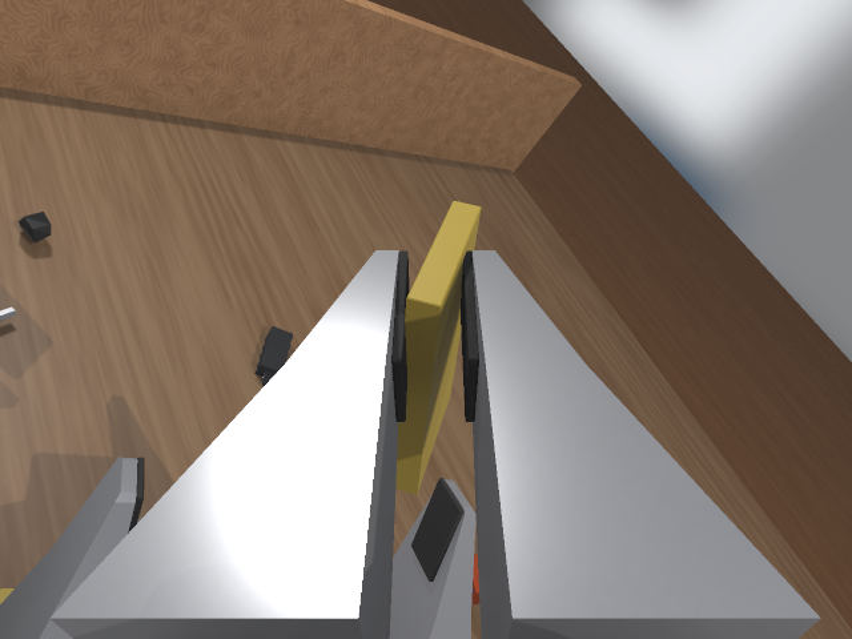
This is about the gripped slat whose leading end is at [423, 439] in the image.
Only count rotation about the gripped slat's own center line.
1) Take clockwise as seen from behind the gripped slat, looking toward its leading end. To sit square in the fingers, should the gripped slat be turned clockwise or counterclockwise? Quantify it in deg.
15.7° counterclockwise

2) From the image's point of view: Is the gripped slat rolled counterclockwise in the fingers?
No

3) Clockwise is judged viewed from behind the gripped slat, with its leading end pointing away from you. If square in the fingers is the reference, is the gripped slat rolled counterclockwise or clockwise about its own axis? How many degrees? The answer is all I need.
15.7° clockwise

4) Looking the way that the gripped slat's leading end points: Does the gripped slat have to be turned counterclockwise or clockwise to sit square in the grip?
Counterclockwise
